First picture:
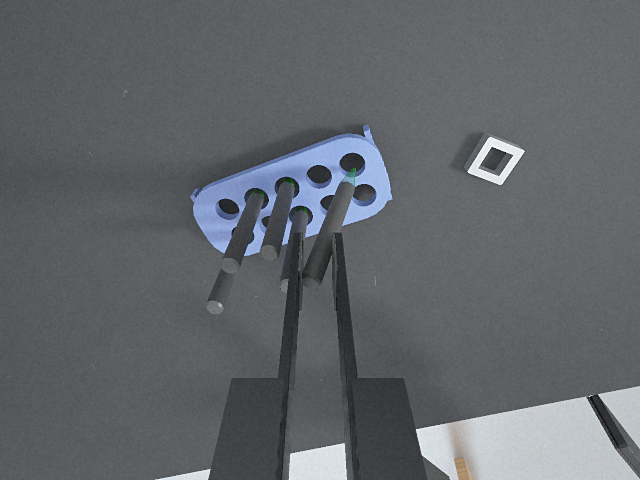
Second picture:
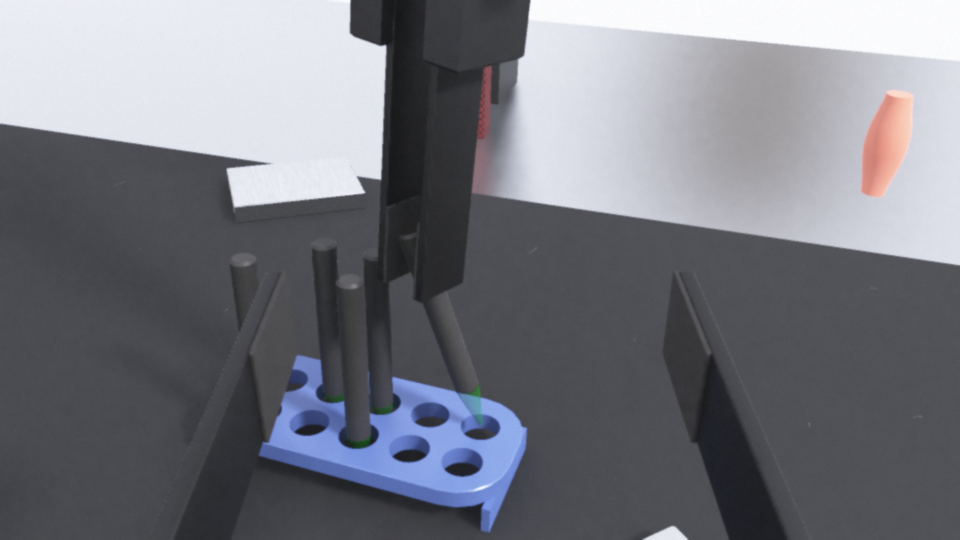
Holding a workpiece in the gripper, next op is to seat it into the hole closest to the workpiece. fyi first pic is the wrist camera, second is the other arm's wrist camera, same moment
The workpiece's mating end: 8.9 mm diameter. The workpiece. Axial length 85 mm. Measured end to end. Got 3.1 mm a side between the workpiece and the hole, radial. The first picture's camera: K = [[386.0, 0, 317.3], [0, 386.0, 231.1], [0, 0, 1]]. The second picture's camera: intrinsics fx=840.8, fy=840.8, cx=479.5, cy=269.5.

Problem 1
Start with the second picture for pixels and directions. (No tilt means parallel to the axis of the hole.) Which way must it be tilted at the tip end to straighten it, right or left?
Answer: left

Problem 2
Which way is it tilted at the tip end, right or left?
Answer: right

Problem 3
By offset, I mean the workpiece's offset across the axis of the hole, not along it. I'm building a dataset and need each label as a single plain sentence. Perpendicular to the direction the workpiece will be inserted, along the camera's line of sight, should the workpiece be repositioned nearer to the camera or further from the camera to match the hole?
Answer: It should be repositioned further from the camera.
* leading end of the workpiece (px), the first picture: [353, 168]
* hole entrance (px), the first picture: [352, 165]
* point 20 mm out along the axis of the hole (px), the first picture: [353, 180]
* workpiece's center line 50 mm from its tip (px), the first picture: [331, 227]
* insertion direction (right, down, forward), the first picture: [0.05, -0.54, 0.84]
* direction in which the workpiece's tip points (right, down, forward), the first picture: [0.28, -0.67, 0.69]
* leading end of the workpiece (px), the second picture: [480, 423]
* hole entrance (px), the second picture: [480, 426]
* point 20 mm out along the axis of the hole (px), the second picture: [481, 384]
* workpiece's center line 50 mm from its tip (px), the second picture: [441, 315]
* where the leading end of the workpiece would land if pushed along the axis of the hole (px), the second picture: [480, 429]
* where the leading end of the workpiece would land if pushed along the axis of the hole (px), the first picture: [353, 167]

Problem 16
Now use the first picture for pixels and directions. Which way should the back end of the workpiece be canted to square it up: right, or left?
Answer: It should be canted right.

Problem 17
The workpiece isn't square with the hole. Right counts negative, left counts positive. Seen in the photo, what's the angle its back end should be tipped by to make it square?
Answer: -14.3°

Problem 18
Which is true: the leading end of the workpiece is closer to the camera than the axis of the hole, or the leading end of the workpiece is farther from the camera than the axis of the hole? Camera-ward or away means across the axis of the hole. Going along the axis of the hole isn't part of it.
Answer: farther

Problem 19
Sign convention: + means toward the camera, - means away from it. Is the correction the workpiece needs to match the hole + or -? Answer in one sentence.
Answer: The correction is +.
